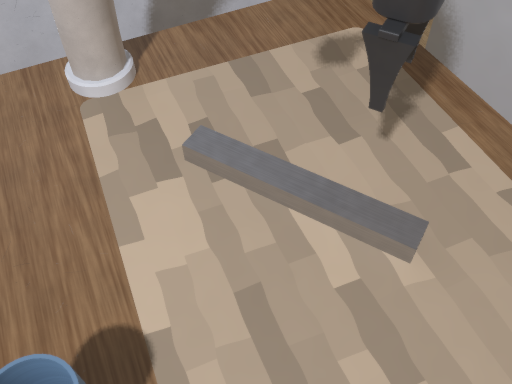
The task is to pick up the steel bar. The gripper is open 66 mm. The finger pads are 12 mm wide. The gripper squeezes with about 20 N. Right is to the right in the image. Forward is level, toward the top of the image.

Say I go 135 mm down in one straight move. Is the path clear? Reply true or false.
false
